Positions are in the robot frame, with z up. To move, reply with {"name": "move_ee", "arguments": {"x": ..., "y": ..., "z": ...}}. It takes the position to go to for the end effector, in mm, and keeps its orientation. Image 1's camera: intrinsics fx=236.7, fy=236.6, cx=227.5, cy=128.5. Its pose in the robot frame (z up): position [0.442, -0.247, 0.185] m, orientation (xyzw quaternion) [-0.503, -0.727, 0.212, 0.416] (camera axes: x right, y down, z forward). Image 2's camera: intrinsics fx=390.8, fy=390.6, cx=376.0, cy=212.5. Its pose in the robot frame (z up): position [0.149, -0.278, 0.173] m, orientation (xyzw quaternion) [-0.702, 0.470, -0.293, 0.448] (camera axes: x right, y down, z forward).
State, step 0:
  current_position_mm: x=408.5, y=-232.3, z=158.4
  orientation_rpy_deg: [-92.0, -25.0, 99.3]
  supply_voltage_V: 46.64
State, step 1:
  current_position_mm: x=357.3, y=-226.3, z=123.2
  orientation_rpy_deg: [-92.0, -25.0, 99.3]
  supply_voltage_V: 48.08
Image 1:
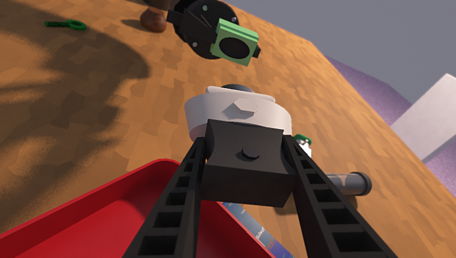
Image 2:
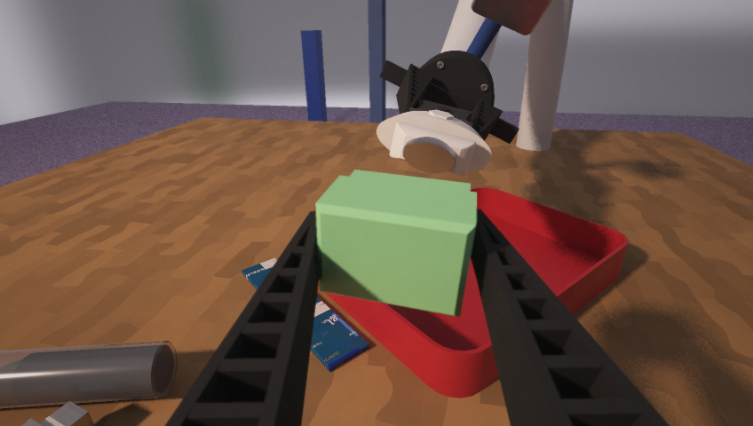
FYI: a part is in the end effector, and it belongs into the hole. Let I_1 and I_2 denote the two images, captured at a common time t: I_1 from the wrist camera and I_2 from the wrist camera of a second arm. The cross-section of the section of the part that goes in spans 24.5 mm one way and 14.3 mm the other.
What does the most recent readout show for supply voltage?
48.08 V
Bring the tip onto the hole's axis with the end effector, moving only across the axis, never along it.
{"name": "move_ee", "arguments": {"x": 357.4, "y": -228.1, "z": 129.7}}
